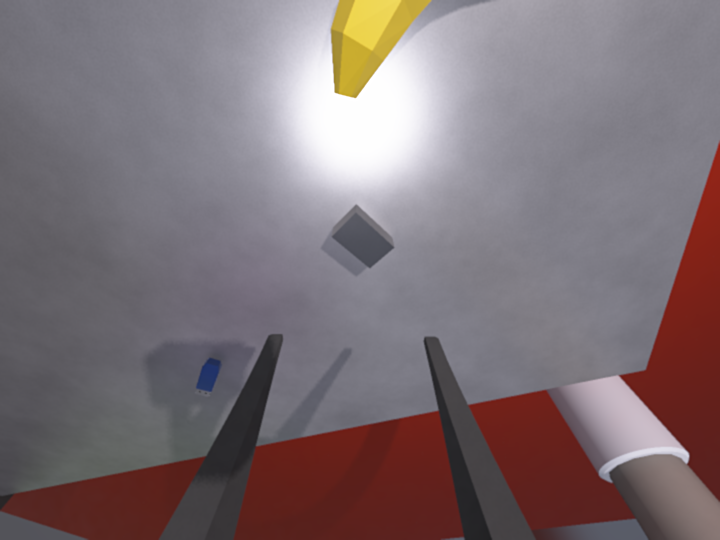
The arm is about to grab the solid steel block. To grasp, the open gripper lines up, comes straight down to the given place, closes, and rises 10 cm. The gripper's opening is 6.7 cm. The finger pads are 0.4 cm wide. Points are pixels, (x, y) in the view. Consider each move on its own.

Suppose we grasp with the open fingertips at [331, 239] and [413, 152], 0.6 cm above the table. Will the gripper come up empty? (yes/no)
yes

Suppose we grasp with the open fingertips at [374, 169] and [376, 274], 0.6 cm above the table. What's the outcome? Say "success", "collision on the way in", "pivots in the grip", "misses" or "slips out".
slips out

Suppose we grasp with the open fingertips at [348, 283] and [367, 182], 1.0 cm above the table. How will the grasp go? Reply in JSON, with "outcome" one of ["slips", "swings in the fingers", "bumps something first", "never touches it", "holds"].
{"outcome": "holds"}

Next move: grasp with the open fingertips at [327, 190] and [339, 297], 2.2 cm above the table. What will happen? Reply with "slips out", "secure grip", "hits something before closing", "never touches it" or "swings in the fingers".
never touches it

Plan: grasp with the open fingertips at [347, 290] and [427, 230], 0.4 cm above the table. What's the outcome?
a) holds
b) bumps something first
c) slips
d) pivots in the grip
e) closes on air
e

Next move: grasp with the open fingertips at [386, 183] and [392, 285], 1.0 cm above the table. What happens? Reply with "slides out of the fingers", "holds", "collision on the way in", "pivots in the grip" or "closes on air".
slides out of the fingers
